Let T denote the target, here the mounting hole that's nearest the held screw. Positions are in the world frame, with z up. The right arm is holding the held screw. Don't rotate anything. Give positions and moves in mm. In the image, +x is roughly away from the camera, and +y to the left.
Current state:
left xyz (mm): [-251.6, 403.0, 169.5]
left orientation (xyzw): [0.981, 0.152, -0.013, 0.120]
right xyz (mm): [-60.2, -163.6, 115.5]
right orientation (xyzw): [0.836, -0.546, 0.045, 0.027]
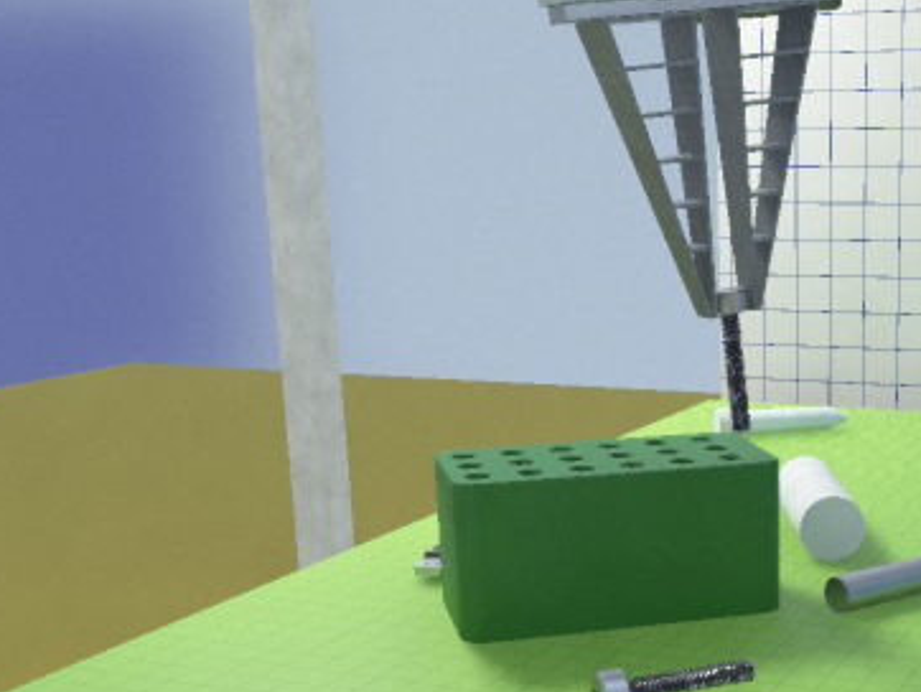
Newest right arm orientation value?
[0.836, -0.546, 0.045, 0.027]

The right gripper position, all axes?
[-60.2, -163.6, 115.5]

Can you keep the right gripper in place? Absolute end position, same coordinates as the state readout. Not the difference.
[-60.2, -163.6, 115.5]
